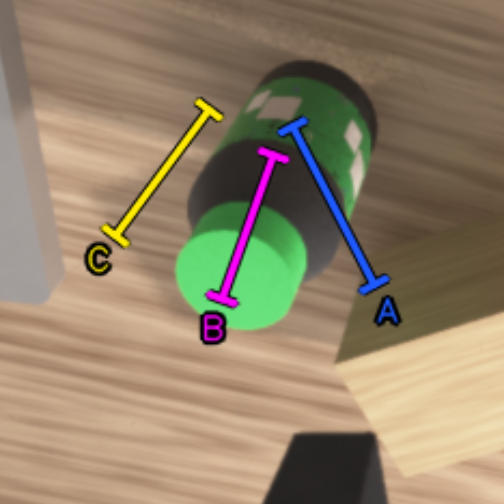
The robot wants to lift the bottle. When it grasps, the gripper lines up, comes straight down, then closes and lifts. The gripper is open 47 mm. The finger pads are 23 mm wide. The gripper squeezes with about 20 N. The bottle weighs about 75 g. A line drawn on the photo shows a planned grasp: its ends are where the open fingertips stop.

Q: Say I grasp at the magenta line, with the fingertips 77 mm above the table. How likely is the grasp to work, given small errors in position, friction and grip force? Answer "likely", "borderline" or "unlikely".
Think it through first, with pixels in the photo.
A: Open fingertips: (222, 299) and (273, 155)
Way in: clear.
The fingers overlap it by 22 mm from their tips.
Width at the pads: 31 mm
Once gripped, the pads press on it about 25° from head-on.
Weight: about 75 g
Center of mass: (284, 182), 3 mm horizontally from the middle of where it's gripped
The pads can hold that.
Answer: likely
